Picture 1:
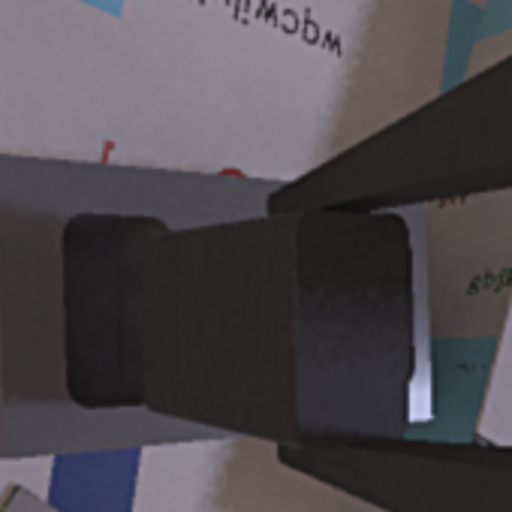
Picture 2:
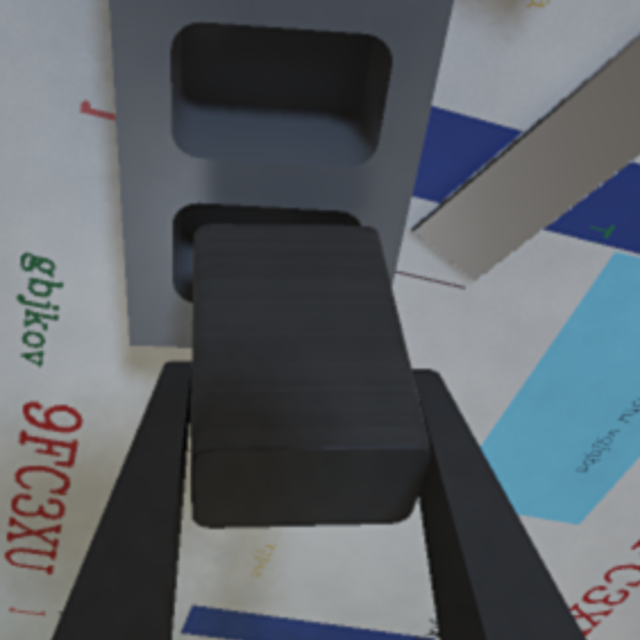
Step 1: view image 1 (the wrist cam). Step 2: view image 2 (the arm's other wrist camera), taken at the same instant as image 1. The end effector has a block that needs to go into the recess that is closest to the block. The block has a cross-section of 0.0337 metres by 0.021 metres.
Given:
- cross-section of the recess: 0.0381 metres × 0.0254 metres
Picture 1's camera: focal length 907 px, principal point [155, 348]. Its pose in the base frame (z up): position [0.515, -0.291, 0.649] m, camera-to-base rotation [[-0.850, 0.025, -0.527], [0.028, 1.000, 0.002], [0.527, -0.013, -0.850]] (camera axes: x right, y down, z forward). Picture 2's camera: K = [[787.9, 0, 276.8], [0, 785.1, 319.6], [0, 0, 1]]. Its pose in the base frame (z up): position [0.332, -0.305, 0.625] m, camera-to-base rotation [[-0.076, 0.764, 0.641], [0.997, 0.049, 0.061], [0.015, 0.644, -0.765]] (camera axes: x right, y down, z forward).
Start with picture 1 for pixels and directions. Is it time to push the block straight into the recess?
Not yet. Swing the block's tail end 3° toward the top of the picture and 5° to the far side, pivoting on its leading end. Shift the block 3.4 mm toward the top of the picture and 7.5 mm to the near side. Then push it straight in.

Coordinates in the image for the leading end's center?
[191, 322]

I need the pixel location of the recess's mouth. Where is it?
[121, 310]

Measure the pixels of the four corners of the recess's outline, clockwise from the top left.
[61, 211], [172, 217], [178, 403], [66, 410]

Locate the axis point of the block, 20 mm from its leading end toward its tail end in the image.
[247, 325]

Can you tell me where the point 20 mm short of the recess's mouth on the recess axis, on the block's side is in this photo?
[177, 305]

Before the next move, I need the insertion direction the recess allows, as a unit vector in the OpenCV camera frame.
[-0.53, 0.01, 0.85]

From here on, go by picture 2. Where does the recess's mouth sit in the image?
[265, 259]

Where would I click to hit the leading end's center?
[284, 267]

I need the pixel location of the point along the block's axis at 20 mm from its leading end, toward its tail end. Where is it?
[292, 346]

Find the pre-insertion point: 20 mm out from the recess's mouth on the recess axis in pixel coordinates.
[266, 322]

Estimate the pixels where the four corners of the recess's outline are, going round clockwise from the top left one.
[172, 201], [366, 212], [349, 311], [173, 302]

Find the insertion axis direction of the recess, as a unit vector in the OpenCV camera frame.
[-0.02, -0.64, 0.76]

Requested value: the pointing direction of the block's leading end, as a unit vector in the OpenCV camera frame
[-0.06, -0.71, 0.70]

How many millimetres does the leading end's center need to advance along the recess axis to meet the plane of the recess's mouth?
13.0 mm

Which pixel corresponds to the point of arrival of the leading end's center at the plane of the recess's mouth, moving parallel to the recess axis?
[283, 229]

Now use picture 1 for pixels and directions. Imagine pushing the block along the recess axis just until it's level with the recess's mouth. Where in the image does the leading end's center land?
[155, 325]

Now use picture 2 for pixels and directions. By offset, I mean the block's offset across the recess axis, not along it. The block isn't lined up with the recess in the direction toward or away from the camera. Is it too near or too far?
Too near
